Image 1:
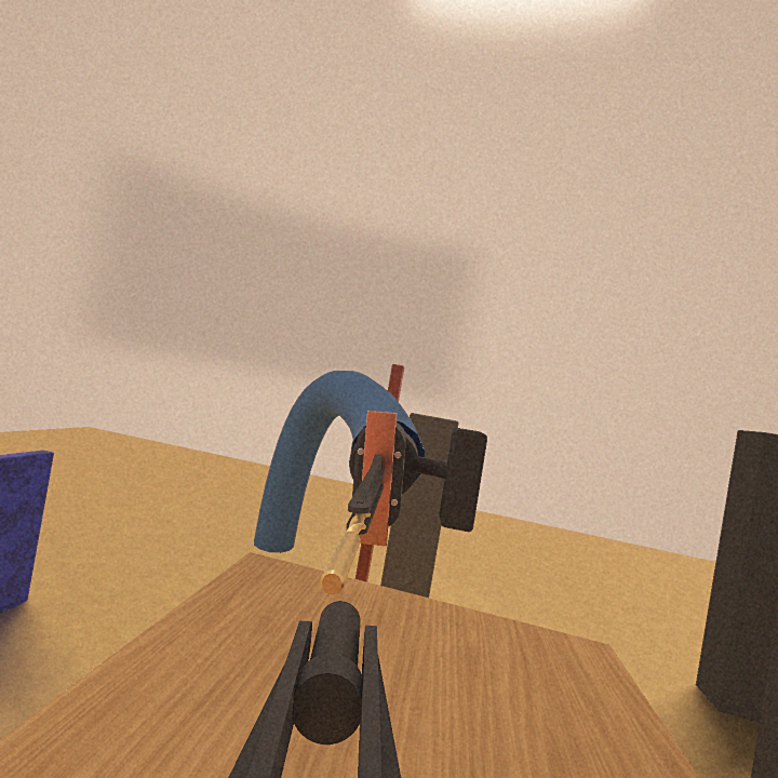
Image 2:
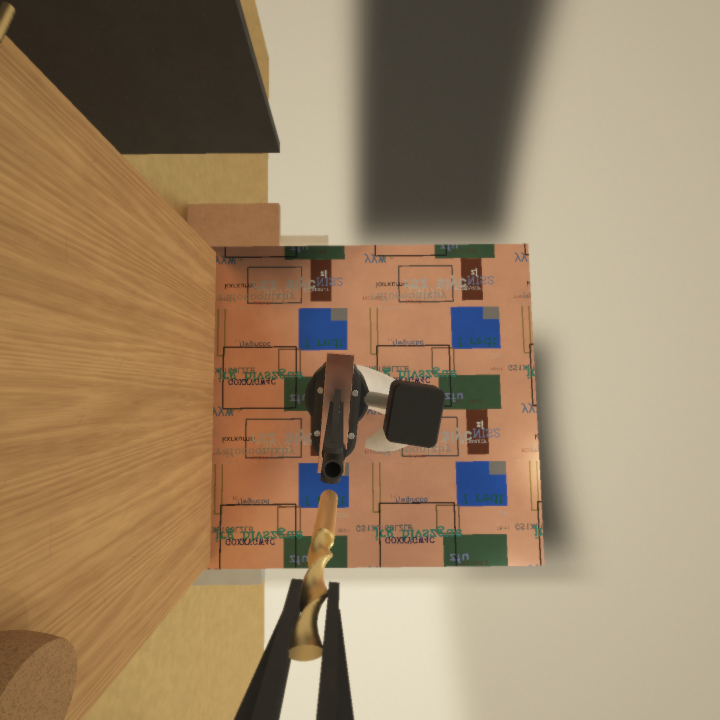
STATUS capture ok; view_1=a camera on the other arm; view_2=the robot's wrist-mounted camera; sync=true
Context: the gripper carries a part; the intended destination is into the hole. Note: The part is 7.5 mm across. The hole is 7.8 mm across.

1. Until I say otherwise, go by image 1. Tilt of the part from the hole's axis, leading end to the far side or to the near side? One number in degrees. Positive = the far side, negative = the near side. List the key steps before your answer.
Leading end at (331, 583)
50 mm back along its center line: (355, 530)
If it were straight, that would be at (344, 526)
The difference has a component of 1.7 px to the far side
At about 2.34 px/mm, that's 1.7 / 2.34 = 0.7 mm
Its back end leans asin(0.7 / 50) = 1° that way, so its leading end points to the near side
Answer: -1
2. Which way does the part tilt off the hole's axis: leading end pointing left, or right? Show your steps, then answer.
Leading end at (331, 583)
50 mm back along its center line: (355, 530)
If it were straight, that would be at (344, 526)
The difference has a component of 11.9 px right
At about 2.34 px/mm, that's 11.9 / 2.34 = 5.1 mm
Its back end leans asin(5.1 / 50) = 6° that way, so its leading end points left
Answer: left
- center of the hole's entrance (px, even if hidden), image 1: (340, 621)
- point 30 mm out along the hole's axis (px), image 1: (348, 568)
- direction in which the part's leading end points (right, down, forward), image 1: [-0.09, -0.03, -1.00]
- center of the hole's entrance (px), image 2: (332, 469)
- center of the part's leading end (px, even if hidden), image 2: (329, 497)
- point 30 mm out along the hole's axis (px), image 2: (330, 498)
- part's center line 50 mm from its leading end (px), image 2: (319, 560)
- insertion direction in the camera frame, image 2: [-0.02, -0.10, 0.99]
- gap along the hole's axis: 20.4 mm
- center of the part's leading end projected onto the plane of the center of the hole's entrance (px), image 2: (330, 478)
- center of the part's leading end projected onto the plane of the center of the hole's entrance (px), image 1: (323, 622)
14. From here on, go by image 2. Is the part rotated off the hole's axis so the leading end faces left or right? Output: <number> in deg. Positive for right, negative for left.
1
